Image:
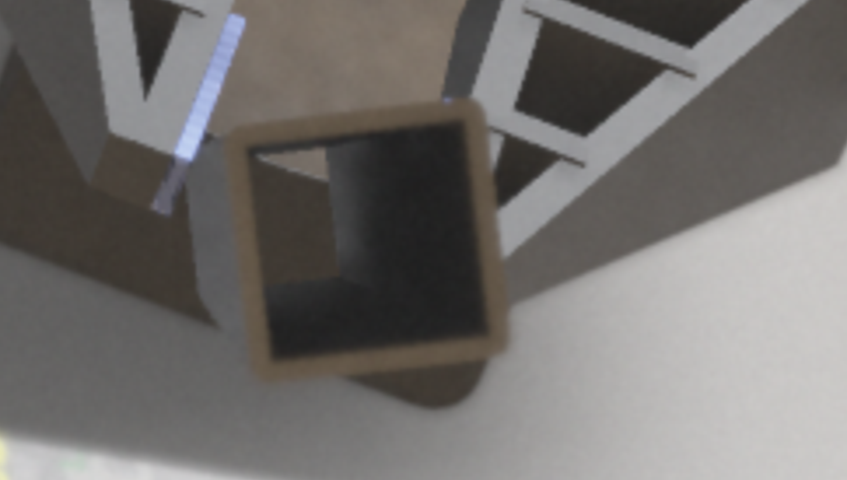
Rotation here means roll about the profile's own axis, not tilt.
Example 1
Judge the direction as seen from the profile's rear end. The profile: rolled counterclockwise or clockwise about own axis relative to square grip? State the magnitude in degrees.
Clockwise, 28.6 degrees
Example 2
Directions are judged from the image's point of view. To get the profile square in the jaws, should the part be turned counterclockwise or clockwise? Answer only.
Clockwise
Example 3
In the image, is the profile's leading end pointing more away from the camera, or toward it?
Toward
